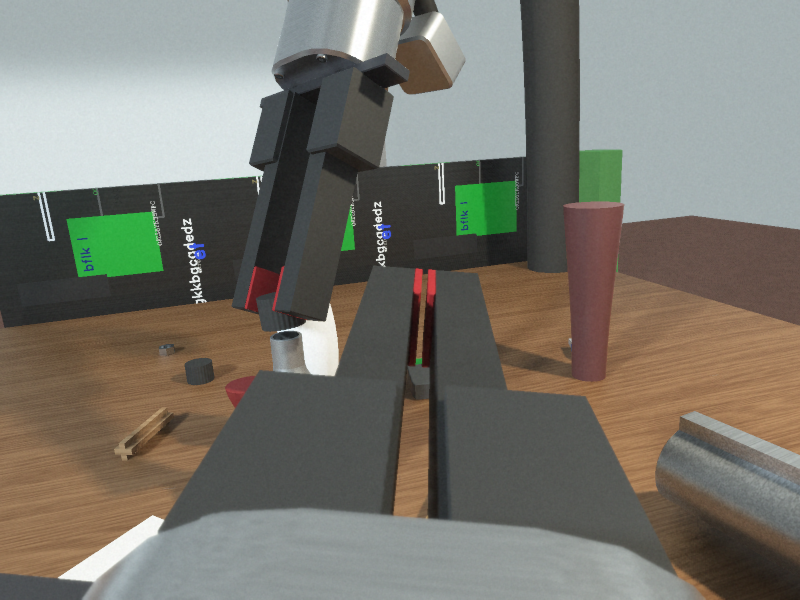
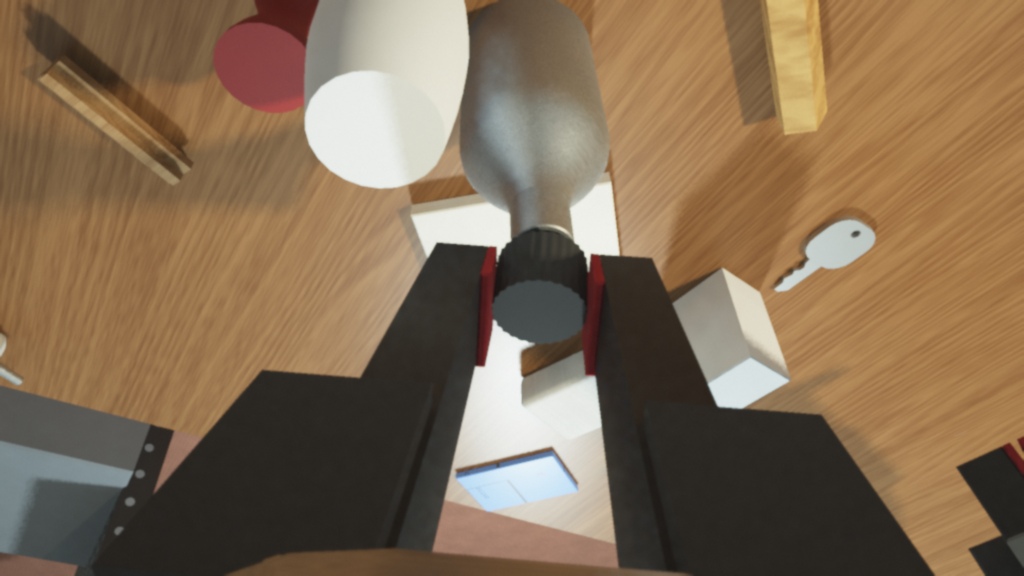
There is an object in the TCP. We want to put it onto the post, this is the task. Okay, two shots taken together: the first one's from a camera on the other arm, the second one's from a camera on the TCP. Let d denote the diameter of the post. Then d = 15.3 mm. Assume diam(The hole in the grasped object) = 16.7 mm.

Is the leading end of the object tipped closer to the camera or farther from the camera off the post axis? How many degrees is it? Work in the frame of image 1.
closer, 5°

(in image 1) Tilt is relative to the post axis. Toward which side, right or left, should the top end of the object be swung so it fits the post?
right

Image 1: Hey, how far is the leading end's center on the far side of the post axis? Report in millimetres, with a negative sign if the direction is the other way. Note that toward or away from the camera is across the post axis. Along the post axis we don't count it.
0.3
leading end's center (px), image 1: (284, 325)
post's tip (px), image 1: (285, 335)
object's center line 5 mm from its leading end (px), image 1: (282, 315)
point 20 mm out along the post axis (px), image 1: (281, 295)
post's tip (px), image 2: (543, 249)
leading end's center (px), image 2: (542, 264)
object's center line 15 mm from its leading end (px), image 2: (539, 312)
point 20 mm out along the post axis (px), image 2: (548, 312)
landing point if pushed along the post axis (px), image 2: (541, 249)
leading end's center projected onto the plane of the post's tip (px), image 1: (285, 335)

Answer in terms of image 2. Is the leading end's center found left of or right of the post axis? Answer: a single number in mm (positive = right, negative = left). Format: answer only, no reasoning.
-0.4
